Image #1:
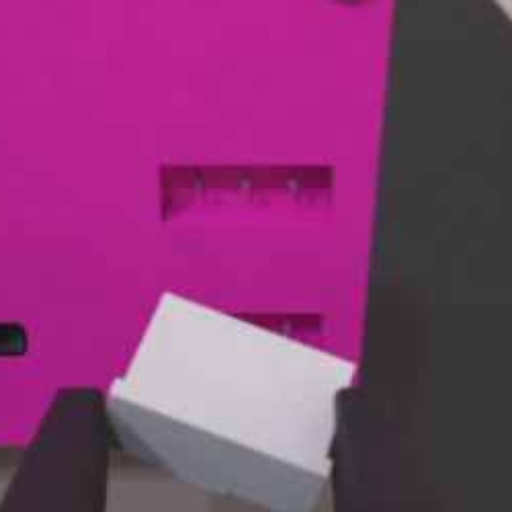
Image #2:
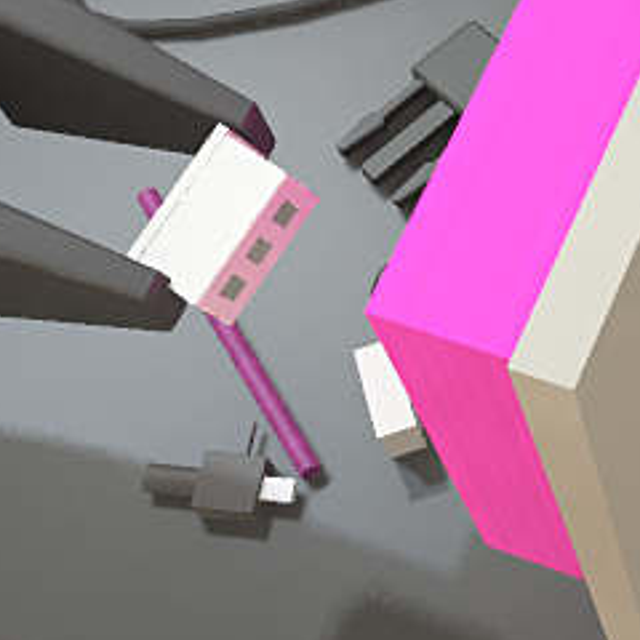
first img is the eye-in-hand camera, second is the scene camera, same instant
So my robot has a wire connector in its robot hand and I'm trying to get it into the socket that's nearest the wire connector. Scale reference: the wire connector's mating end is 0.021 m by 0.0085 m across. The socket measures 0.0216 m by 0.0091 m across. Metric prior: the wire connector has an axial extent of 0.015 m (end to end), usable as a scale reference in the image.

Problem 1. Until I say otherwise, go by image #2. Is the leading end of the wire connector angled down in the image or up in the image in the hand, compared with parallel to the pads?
Down

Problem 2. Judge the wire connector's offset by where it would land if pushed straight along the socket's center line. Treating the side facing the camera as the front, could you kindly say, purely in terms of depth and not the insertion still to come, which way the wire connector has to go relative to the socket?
Toward the back

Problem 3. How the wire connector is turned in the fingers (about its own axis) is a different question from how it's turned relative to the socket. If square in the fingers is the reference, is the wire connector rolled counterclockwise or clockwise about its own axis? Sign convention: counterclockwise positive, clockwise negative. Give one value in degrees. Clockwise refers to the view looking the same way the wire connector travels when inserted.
-12

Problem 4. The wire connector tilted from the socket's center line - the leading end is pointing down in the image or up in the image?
Down

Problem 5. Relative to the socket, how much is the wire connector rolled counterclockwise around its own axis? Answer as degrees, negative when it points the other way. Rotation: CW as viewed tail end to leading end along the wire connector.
-13

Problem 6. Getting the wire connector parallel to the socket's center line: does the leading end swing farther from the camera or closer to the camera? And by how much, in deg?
16° farther

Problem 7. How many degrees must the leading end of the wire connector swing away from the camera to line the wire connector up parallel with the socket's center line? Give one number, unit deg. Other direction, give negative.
16

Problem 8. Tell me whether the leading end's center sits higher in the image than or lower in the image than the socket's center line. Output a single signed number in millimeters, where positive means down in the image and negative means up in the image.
-0.6

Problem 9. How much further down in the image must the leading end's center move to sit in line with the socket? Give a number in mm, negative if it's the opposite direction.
0.6
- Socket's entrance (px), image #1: (246, 196)
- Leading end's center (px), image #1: (252, 350)
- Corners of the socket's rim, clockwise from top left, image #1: (158, 164), (334, 164), (330, 226), (160, 226)
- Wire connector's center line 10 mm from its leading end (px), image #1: (223, 422)
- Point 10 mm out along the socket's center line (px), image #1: (247, 242)
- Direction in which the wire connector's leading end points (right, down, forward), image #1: [0.30, -0.74, 0.60]
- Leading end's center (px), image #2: (259, 251)
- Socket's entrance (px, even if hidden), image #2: (480, 328)
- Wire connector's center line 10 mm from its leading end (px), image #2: (212, 218)
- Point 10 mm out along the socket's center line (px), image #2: (411, 305)
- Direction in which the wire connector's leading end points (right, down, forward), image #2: [0.74, 0.46, -0.48]
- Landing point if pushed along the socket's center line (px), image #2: (478, 322)
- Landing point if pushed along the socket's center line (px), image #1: (247, 183)
